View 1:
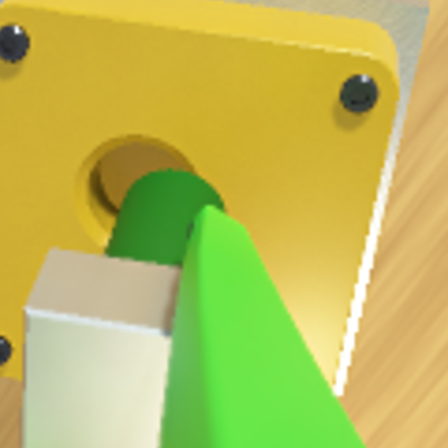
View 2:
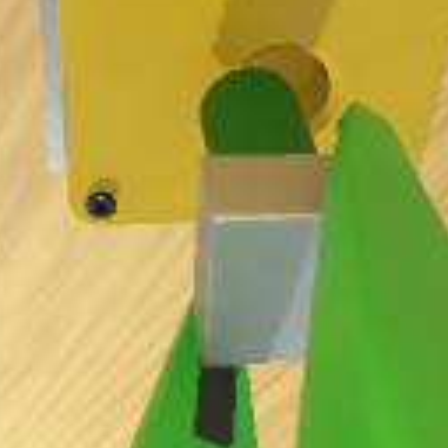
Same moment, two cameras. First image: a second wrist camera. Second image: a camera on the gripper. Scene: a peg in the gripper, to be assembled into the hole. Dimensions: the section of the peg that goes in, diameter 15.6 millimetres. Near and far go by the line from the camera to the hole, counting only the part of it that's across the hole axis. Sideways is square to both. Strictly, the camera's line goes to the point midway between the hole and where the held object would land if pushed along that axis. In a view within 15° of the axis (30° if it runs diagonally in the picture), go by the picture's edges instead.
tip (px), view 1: (173, 217)
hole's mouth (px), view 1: (137, 199)
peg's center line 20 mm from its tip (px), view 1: (153, 290)
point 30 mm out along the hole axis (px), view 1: (97, 283)
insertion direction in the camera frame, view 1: [0.20, -0.49, 0.85]
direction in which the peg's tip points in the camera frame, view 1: [0.19, -0.59, 0.79]
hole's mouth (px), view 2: (282, 97)
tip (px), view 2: (249, 112)
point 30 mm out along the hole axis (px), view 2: (321, 220)
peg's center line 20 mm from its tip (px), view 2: (269, 181)
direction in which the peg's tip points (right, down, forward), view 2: [-0.14, -0.59, 0.79]
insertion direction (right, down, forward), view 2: [-0.16, -0.69, 0.71]
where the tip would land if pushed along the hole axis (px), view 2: (245, 97)
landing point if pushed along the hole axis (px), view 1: (177, 207)

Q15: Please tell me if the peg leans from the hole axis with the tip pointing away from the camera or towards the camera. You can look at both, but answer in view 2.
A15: away

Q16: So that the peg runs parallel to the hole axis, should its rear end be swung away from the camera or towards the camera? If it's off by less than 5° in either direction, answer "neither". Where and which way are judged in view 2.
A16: away

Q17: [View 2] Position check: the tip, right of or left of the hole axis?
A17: left

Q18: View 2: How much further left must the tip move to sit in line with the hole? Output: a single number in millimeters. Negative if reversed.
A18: -5.7

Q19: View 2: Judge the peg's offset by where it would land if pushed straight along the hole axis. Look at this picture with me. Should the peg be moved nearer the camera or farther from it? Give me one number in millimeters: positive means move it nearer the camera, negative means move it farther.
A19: -2.1 mm

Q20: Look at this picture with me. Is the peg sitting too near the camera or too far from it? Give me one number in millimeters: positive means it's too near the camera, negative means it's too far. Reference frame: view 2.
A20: +2.1 mm
